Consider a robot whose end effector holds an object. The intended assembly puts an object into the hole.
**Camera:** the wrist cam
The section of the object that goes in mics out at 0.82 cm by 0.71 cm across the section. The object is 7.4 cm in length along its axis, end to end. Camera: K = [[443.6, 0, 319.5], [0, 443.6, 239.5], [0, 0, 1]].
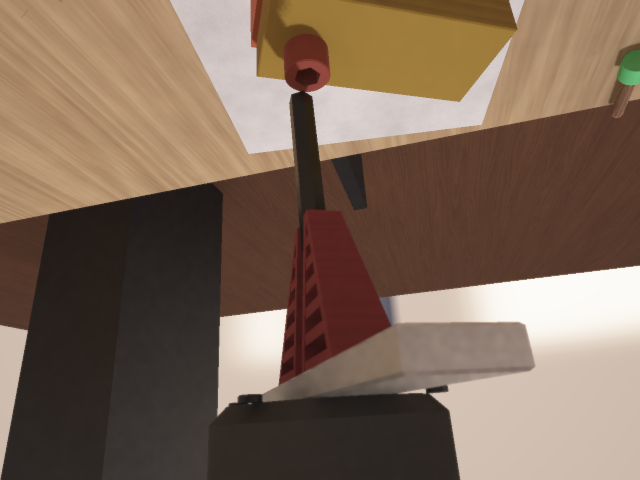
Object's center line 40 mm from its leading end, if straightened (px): (306, 206)
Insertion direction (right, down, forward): [-0.06, -0.93, 0.37]
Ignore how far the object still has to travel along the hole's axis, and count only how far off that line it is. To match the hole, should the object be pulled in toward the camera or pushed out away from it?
Pulled in
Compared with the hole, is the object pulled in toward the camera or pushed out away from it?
Pushed out
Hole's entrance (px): (307, 77)
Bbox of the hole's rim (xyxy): [295, 67, 320, 86]
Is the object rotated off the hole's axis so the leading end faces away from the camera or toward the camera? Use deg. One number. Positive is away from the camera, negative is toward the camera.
4.8
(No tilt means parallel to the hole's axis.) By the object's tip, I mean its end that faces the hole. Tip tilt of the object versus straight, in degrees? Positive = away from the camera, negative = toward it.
+4.8°
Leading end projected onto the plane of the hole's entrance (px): (300, 89)
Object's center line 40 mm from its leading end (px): (310, 200)
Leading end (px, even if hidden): (300, 98)
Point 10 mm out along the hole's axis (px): (309, 102)
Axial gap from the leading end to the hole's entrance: 3.9 mm
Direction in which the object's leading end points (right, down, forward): [-0.09, -0.89, 0.45]
